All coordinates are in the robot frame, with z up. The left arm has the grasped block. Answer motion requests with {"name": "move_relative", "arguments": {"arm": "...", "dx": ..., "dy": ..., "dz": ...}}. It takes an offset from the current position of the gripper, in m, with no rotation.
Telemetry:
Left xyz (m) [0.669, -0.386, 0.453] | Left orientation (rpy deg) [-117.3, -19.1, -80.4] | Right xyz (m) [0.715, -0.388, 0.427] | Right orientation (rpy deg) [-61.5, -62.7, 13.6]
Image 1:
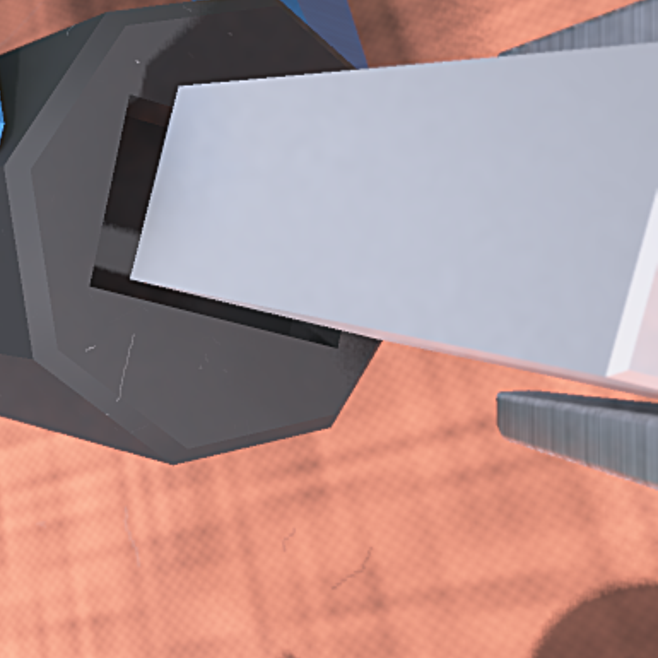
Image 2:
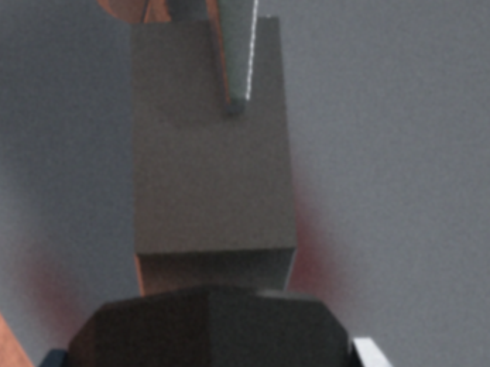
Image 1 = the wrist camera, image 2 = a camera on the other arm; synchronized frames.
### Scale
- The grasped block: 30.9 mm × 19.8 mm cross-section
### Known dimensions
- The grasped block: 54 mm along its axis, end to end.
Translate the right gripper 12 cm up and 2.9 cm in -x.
{"name": "move_relative", "arguments": {"arm": "right", "dx": -0.029, "dy": 0.000, "dz": 0.120}}
